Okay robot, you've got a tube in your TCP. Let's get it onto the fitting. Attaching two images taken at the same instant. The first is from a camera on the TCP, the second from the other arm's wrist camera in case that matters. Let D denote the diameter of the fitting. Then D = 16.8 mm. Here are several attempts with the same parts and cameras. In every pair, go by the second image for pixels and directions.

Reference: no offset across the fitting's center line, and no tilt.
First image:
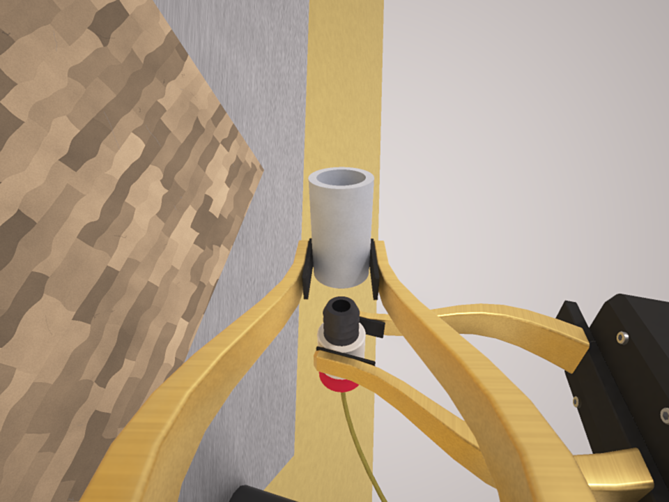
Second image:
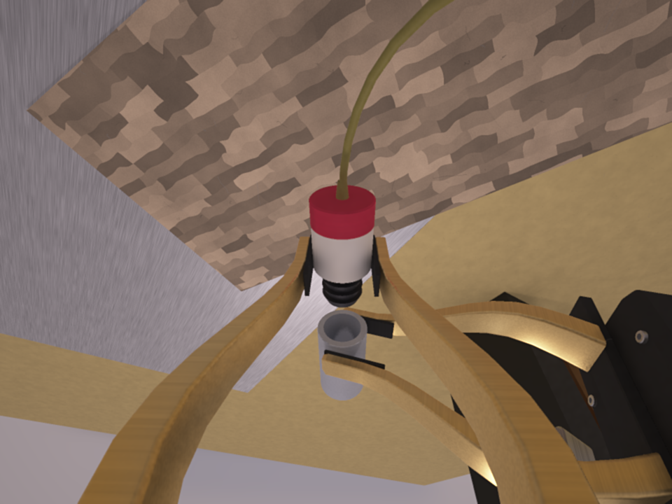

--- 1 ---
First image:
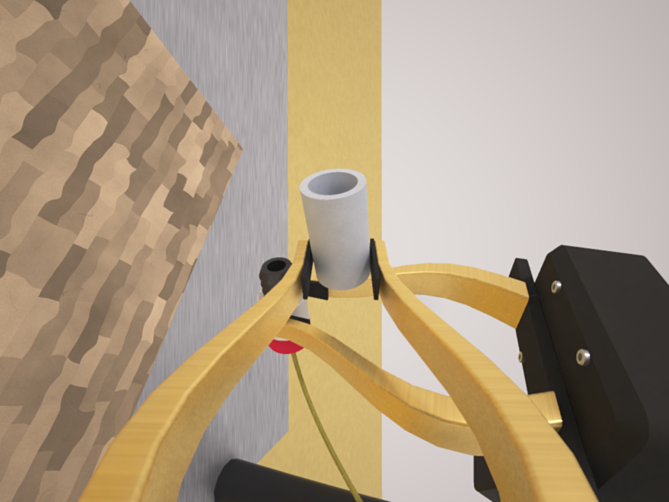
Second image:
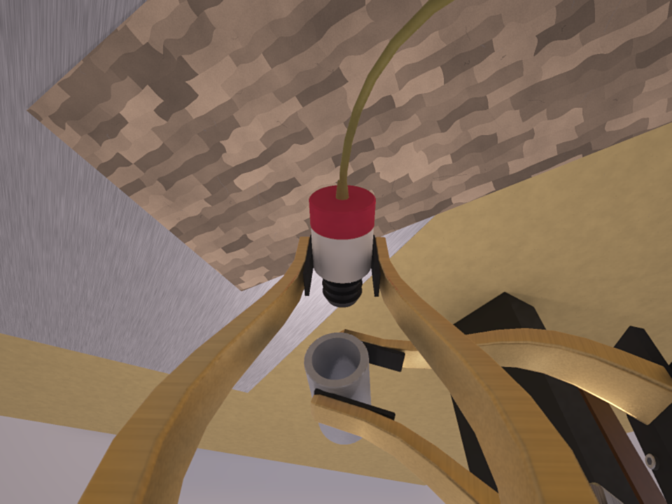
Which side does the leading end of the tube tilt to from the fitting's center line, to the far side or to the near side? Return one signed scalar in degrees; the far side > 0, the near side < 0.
-2
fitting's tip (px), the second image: (342,296)
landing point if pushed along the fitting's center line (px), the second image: (335,355)

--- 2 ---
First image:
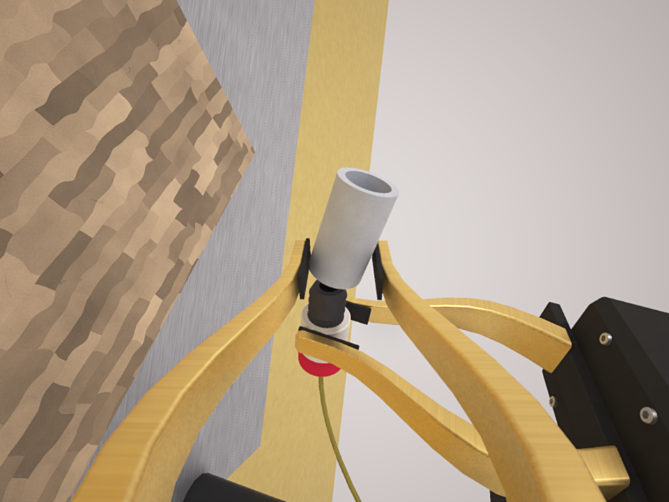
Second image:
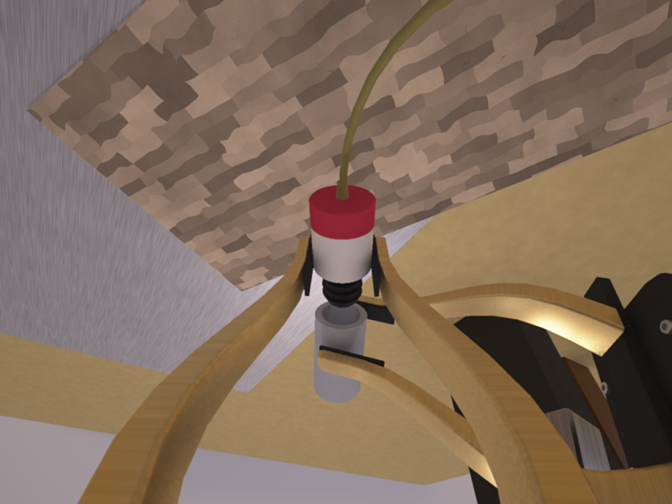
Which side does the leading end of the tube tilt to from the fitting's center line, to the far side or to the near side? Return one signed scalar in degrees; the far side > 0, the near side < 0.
11
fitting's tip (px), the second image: (342,296)
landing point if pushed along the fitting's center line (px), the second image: (341,299)

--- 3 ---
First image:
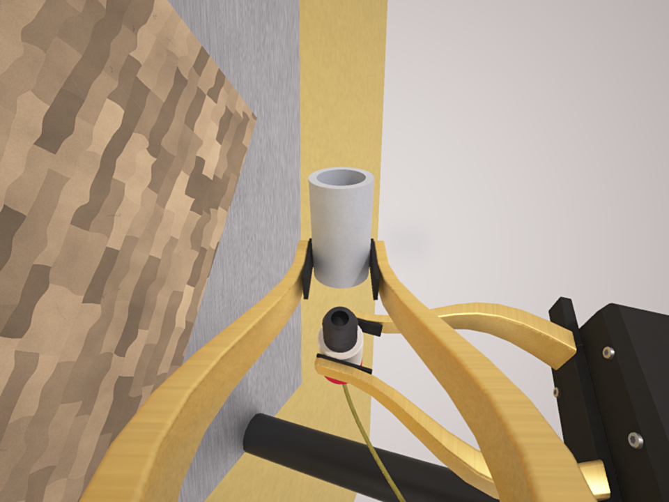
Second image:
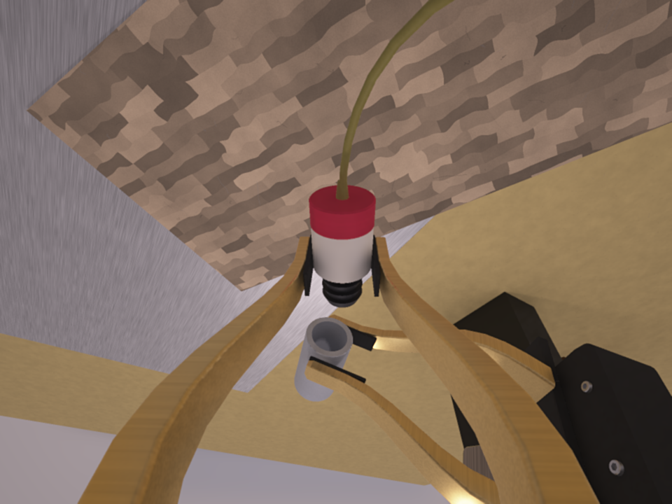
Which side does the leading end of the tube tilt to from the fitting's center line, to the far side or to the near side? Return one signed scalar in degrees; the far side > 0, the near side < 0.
-4
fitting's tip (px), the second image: (342,296)
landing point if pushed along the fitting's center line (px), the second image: (328,295)

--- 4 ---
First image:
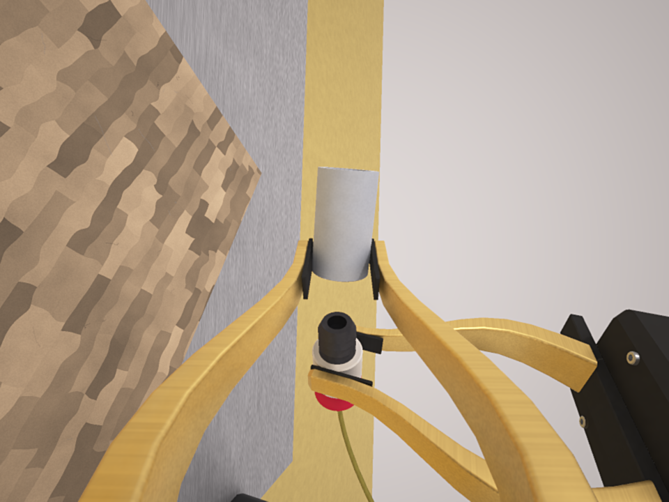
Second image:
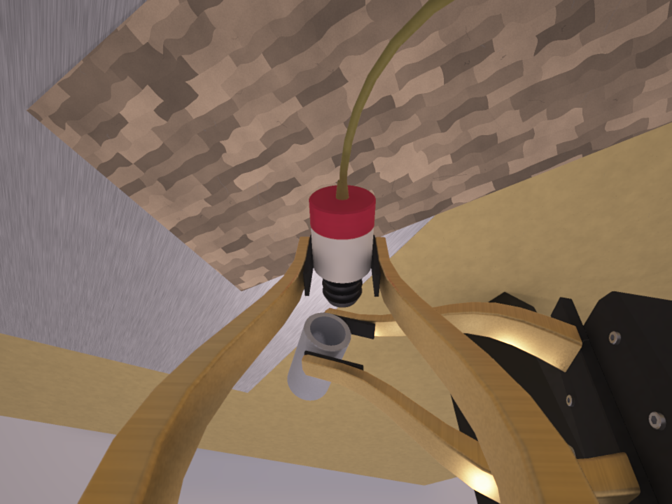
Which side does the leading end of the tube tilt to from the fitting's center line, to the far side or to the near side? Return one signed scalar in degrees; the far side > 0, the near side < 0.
-1
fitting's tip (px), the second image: (342,296)
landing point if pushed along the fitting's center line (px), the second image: (326,295)

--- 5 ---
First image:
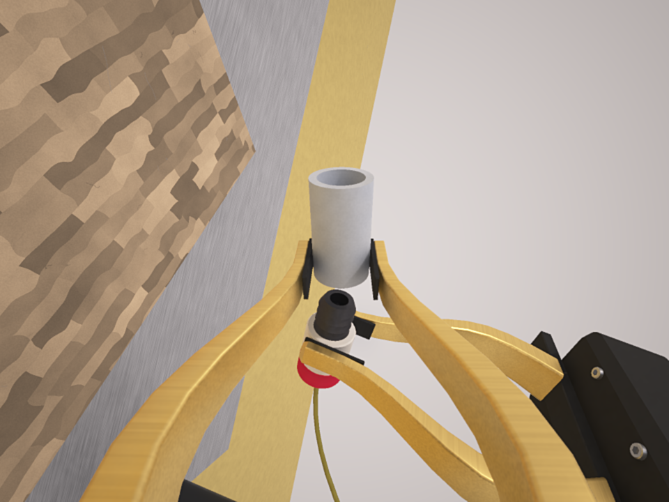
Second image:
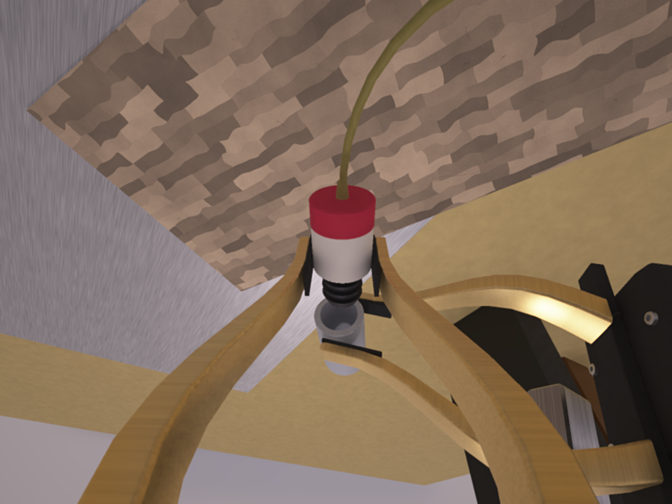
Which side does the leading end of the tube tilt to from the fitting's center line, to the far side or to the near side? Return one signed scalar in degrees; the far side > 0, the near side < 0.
-12
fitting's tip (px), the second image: (342,296)
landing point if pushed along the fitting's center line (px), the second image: (338,292)
